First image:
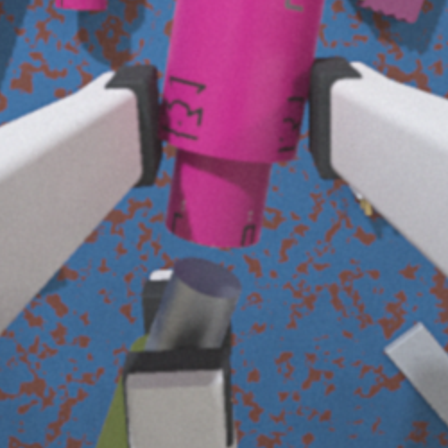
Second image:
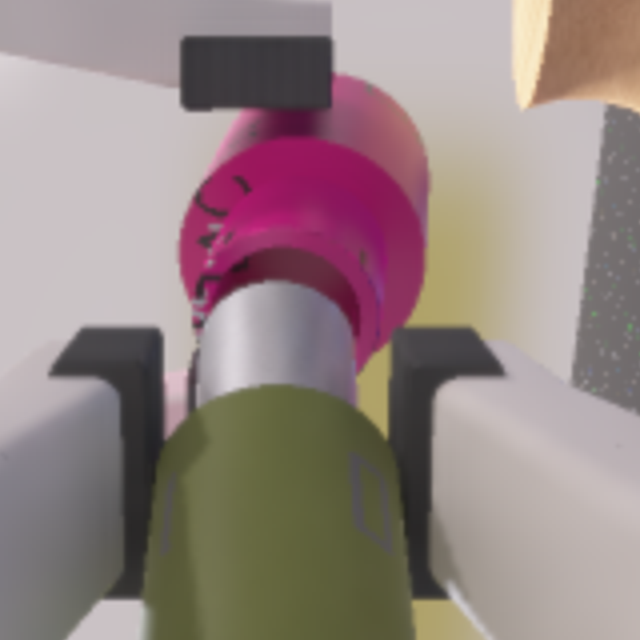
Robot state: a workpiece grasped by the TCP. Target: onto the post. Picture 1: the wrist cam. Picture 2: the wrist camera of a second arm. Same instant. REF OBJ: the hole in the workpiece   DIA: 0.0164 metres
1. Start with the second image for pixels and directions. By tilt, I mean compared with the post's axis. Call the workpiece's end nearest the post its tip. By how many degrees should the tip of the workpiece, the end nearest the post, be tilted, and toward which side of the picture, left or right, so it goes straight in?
6.0° to the right
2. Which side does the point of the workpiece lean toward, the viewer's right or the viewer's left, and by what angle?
The viewer's left, 6.0°
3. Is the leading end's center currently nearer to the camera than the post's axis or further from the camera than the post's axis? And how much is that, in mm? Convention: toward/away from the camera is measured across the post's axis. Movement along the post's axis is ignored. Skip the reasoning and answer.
further, 2 mm
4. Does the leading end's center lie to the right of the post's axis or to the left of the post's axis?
right
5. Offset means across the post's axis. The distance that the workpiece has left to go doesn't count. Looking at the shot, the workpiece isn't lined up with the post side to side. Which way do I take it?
Left
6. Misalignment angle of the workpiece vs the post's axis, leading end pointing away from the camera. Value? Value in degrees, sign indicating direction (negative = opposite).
-9.7
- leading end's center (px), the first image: (212, 230)
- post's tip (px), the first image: (207, 276)
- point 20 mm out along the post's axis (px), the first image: (238, 194)
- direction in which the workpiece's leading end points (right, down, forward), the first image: [-0.16, 0.98, 0.11]
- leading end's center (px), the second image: (285, 318)
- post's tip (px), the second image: (276, 349)
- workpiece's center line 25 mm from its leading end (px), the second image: (305, 244)
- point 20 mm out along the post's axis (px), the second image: (276, 253)
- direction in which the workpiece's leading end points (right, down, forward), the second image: [-0.11, 0.43, -0.90]
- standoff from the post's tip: 10 mm
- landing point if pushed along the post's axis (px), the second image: (285, 369)
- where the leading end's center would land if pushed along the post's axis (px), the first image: (197, 271)
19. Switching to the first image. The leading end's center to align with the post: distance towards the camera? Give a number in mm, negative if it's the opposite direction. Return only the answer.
1
